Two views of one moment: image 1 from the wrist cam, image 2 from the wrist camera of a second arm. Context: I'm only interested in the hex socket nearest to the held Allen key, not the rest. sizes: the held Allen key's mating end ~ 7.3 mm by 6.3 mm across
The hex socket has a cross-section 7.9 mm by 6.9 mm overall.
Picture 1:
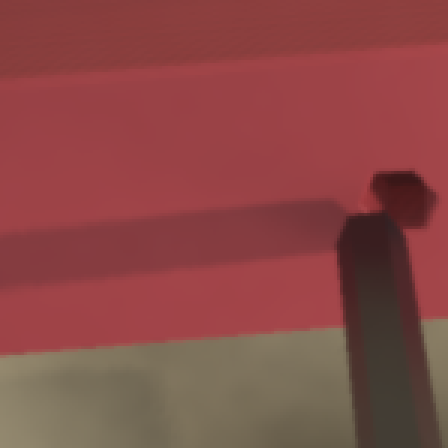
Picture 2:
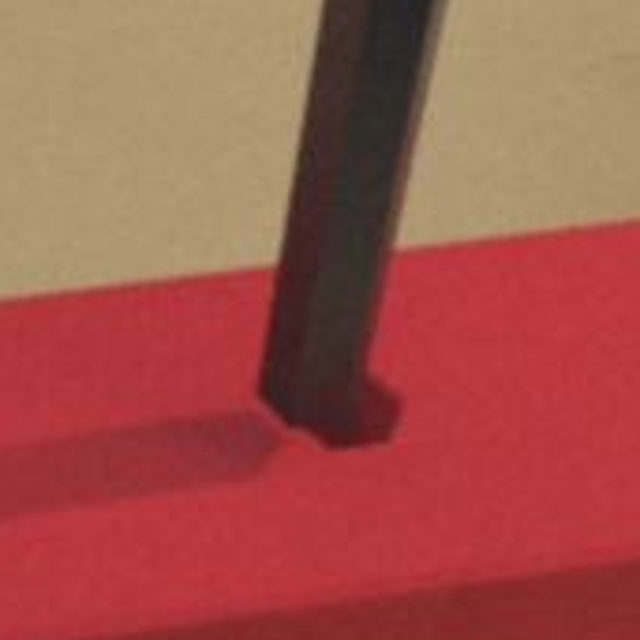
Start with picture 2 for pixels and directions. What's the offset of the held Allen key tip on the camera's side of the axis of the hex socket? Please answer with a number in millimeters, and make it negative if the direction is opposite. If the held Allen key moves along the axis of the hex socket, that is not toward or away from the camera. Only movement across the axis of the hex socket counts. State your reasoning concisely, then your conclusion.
Picture 2: tip at (307, 400), hex socket at (347, 408)
Picture 1: tip at (370, 237), hex socket at (399, 203)
Let g be the gap along the axis, d the offset away from picture 2's camera, and s the offset to the right in picture 2
s ≈ -2.7 mm
In picture 2 it looks 0.5 mm out along the axis: 0.7 g + 0.71 d + 0.01 s = 0.5
In picture 1 it looks 3.8 mm out along the axis: 0.55 g - 0.83 d - 0.03 s = 3.8
Solving: g = 3.2 mm, d = -2.4 mm
So: 2.4

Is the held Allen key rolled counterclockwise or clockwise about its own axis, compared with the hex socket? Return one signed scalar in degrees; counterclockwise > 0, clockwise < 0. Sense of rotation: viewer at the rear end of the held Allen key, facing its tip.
-3

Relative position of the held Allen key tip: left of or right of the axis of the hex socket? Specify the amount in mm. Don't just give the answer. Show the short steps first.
Tip at (307, 400), hex socket at (347, 408)
Gap along the axis ≈ 3.1 mm
Pushed straight in, it lands at (307, 432)
Its miss has a component of 39.3 px left
Scale that way ≈ 14.6 px/mm
Offset = 39.3 / 14.6 = 2.7 mm
So: Left, 2.7 mm

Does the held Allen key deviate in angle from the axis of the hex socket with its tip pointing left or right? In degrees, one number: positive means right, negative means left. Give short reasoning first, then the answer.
Tip at (307, 400)
30 mm back along its center line: (382, 17)
If it were straight, that would be at (310, 24)
The difference has a component of 71.7 px right
At about 17.67 px/mm, that's 71.7 / 17.67 = 4.1 mm
Its rear end leans asin(4.1 / 30) = 8° that way, so its tip points left
So: -8
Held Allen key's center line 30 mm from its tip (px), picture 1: (396, 426)
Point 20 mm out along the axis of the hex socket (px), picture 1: (389, 323)
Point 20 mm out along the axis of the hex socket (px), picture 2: (353, 180)
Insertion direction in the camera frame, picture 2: [0.02, 0.71, 0.70]
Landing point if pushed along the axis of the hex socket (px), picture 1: (372, 219)
